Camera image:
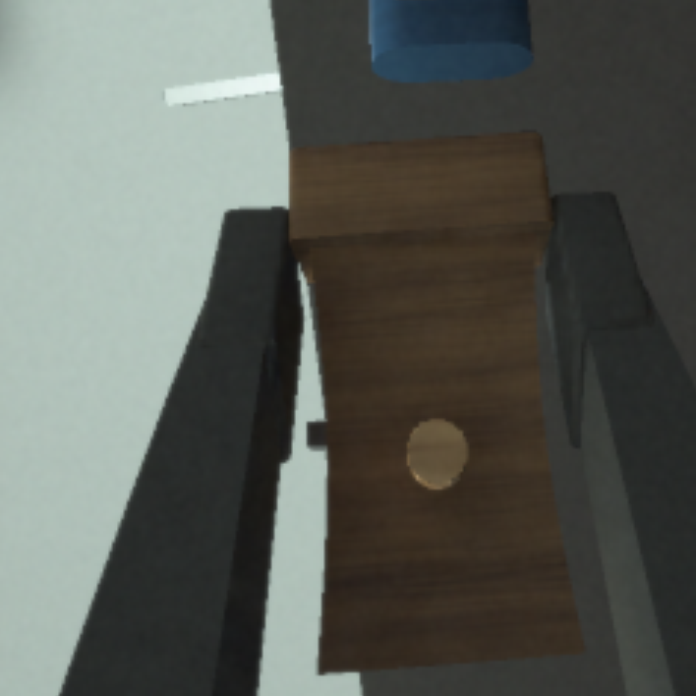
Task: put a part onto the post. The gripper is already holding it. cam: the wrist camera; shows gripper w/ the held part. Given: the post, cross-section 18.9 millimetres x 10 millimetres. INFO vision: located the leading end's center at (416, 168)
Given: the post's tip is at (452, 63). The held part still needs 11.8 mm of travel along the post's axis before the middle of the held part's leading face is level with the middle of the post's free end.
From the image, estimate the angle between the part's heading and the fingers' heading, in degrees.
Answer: 33

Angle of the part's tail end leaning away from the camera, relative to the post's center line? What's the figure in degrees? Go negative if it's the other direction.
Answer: -1

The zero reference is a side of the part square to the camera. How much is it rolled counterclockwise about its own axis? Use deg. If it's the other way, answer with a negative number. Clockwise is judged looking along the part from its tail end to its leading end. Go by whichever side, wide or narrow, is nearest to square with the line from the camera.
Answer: 0

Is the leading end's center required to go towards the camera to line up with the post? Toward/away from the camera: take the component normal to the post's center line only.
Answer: Yes

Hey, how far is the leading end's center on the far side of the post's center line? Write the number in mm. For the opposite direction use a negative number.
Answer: 2.6

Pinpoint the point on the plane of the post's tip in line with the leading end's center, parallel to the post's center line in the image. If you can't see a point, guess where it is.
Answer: (412, 74)

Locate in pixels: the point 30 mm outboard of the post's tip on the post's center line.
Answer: (468, 324)

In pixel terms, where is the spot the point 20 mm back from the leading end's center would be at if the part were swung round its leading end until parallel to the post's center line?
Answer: (424, 349)
